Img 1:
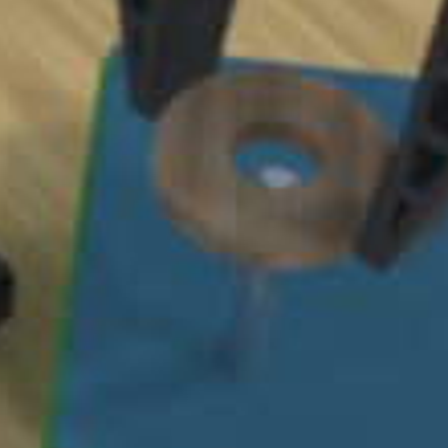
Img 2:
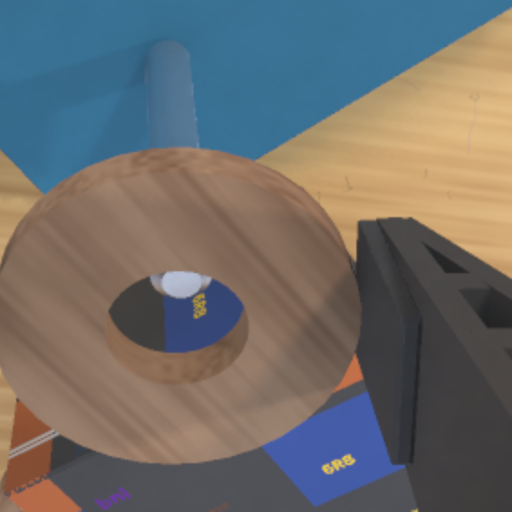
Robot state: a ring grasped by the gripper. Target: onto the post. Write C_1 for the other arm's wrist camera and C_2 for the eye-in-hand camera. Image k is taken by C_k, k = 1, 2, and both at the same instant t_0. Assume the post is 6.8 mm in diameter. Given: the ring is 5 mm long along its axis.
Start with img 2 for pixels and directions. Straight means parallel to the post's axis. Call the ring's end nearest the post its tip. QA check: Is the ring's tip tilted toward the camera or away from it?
The tip is tilted 3.3° away from the camera.

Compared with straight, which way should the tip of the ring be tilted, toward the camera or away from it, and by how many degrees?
Toward the camera, 3.3°

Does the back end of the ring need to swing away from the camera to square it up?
Yes

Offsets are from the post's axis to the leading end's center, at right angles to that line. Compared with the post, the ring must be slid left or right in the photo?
Right

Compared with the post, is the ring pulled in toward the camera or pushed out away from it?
Pushed out

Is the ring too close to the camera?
No.

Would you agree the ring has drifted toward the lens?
No
